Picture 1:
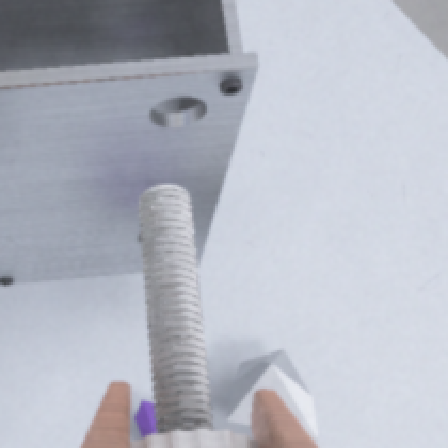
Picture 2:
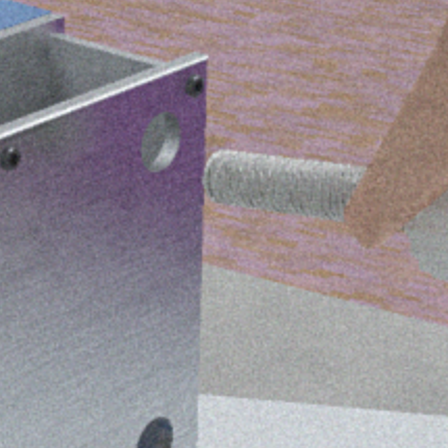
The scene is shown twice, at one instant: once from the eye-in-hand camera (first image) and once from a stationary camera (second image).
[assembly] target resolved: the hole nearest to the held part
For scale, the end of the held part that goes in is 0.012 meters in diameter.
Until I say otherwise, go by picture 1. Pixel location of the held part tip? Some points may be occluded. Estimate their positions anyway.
x=164, y=198
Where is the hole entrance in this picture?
x=178, y=112
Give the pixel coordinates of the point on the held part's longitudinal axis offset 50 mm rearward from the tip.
x=182, y=405
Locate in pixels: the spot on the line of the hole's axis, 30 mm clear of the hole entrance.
x=194, y=231
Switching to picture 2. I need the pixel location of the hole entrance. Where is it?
x=160, y=142
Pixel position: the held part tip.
x=220, y=176
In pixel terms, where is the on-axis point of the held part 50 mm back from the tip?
x=408, y=202
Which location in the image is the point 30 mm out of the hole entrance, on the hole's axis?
x=270, y=175
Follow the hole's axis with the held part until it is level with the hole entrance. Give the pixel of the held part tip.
x=144, y=153
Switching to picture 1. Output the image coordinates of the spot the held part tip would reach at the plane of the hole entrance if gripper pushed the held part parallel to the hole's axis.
x=153, y=117
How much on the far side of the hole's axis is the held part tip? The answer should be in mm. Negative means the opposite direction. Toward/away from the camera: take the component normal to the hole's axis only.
0.4
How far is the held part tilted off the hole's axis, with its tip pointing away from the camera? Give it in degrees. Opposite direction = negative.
9.5
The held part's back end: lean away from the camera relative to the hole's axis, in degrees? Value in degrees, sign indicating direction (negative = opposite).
-9.5
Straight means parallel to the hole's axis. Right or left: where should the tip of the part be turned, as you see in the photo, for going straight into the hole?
left
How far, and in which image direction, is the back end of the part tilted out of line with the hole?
1.6° to the left
